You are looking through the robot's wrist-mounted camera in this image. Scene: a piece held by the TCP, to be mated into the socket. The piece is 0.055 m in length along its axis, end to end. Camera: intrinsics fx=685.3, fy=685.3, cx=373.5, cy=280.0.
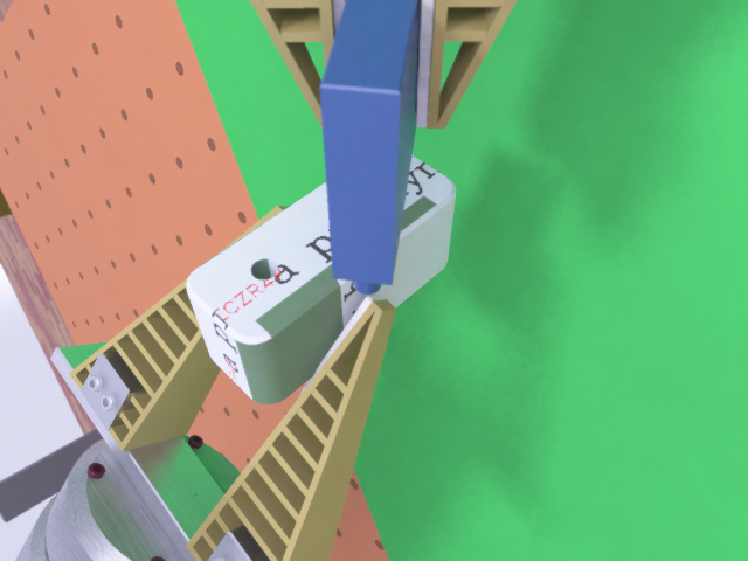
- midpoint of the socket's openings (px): (326, 225)
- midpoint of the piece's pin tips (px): (379, 218)
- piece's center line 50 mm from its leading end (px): (383, 18)
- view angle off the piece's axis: 43.1°
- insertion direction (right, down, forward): [0.01, 0.62, 0.78]
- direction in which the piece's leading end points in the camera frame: [-0.01, 0.61, 0.79]
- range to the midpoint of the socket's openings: 16.9 cm
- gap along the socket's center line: 9.1 mm
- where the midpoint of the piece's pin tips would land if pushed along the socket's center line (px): (379, 244)
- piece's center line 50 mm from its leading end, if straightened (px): (380, 16)
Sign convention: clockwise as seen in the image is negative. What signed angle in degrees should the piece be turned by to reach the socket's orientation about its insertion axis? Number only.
-37.3
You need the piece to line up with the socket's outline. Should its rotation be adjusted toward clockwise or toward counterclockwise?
It should be adjusted toward clockwise.
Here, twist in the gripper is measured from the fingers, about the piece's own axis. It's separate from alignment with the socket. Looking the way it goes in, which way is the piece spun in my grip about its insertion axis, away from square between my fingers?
Clockwise
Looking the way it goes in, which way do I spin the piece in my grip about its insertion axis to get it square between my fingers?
Counterclockwise
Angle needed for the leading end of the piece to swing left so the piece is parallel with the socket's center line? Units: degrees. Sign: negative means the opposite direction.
-0.6
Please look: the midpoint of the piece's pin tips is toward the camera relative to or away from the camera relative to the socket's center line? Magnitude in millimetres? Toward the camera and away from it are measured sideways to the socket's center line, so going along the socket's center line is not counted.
toward, 6.9 mm
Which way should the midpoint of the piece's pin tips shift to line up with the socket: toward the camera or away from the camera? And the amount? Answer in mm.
away, 6.9 mm
